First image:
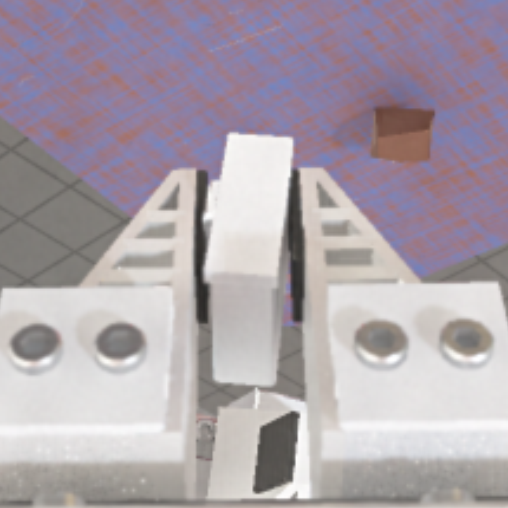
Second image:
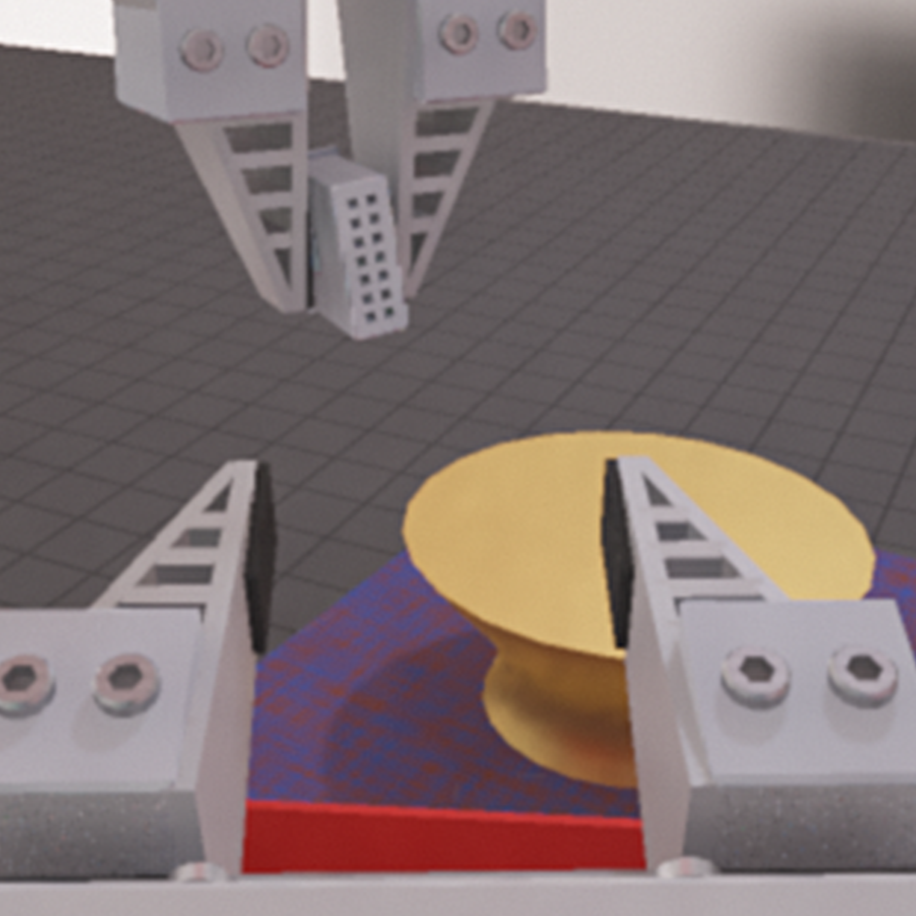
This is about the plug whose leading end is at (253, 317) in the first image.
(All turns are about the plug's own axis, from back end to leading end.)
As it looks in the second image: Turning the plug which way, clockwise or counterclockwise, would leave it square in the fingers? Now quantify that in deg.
7.0° clockwise
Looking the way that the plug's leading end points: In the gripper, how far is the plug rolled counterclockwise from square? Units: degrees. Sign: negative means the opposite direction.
-7.0
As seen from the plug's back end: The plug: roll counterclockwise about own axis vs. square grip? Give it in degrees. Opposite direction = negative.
-7.0
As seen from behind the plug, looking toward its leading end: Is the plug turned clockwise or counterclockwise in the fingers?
Clockwise
